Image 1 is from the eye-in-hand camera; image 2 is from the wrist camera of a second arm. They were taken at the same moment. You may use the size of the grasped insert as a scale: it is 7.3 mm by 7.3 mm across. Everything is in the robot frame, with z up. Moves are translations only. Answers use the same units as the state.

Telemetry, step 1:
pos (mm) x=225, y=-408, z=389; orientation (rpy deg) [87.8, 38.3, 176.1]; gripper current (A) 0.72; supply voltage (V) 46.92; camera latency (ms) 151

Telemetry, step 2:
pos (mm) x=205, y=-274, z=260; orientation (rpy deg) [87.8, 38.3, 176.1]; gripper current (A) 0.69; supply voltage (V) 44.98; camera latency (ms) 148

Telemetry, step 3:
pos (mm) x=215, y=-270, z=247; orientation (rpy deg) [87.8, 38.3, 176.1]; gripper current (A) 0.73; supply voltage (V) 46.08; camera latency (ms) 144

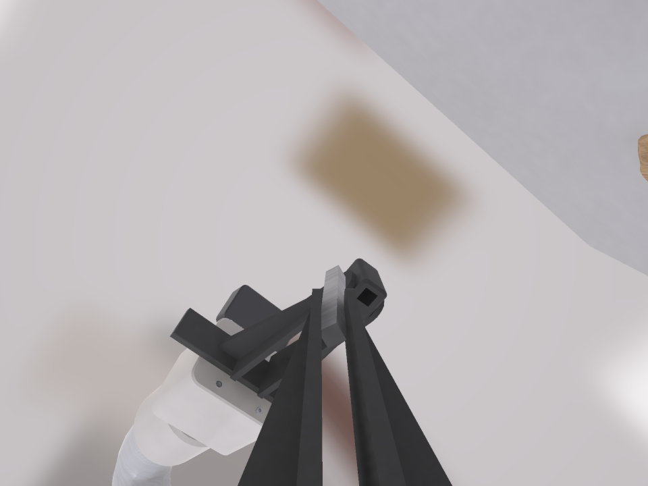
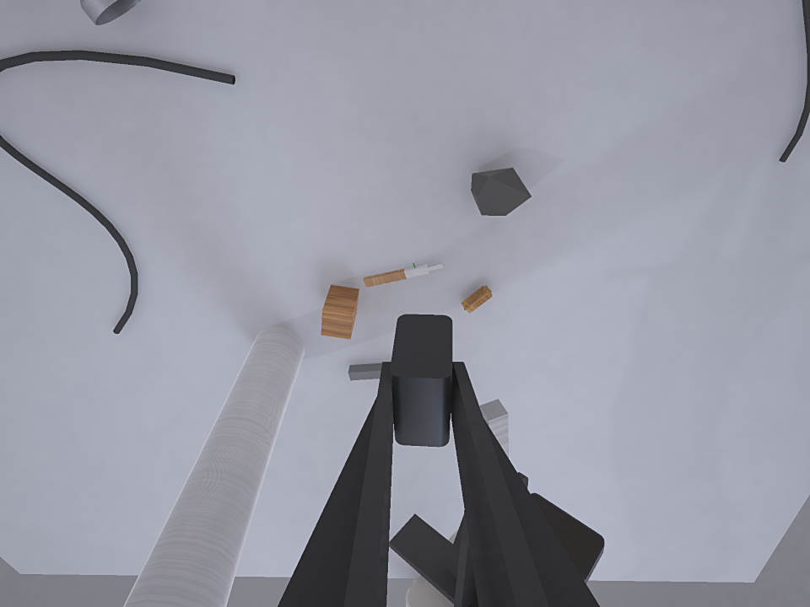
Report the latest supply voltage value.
46.08 V
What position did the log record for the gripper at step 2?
x=205, y=-274, z=260
